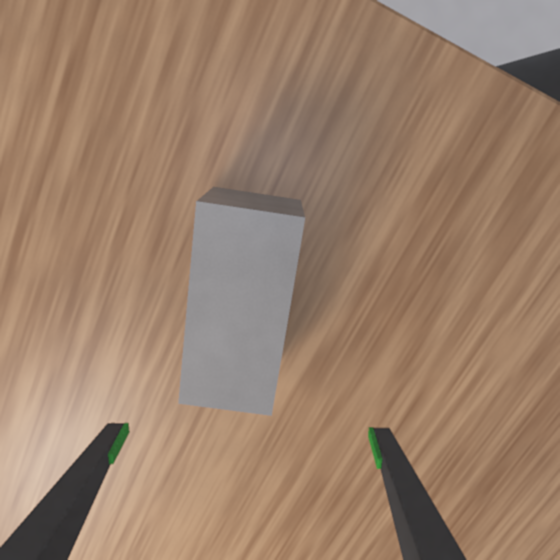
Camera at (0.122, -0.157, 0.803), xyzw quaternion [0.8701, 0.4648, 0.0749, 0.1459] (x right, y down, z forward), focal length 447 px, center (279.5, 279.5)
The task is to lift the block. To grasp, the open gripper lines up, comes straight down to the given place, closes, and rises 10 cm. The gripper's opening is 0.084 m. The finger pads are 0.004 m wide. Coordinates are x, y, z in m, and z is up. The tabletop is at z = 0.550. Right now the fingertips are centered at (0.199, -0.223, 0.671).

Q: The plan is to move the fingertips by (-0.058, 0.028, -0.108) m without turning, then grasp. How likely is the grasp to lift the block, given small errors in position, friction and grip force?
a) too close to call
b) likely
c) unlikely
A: b

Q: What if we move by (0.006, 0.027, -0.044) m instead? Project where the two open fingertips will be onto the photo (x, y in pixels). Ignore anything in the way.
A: (217, 343) and (409, 347)

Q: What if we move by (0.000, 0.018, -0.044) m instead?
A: (194, 344) and (386, 347)
